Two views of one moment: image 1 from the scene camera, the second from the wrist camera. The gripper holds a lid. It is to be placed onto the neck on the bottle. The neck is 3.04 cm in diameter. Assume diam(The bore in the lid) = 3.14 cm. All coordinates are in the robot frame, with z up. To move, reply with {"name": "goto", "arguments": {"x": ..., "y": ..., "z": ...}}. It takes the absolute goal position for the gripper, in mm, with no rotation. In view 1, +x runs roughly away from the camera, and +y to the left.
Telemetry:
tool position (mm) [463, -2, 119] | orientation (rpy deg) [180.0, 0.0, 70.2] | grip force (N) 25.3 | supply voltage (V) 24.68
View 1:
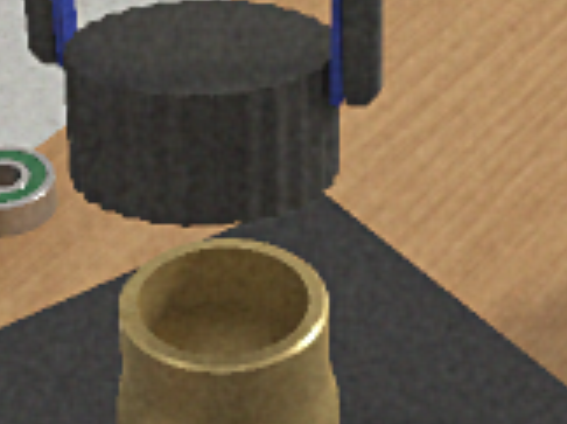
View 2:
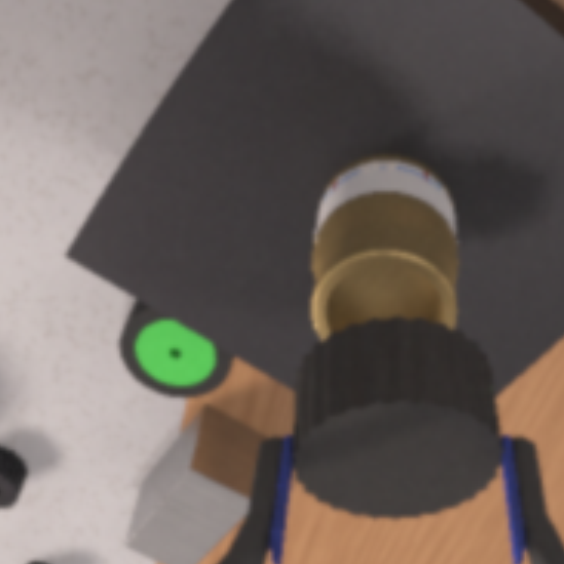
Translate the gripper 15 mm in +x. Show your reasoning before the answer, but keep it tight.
Now at [463, -2, 119]
Move by [15, 0, 0]
x: 463 + 15 = 478
y: -2 + 0 = -2
z: 119 + 0 = 119
Final answer: {"name": "goto", "arguments": {"x": 478, "y": -2, "z": 119}}
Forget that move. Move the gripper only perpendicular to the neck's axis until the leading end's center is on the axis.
{"name": "goto", "arguments": {"x": 462, "y": -4, "z": 119}}
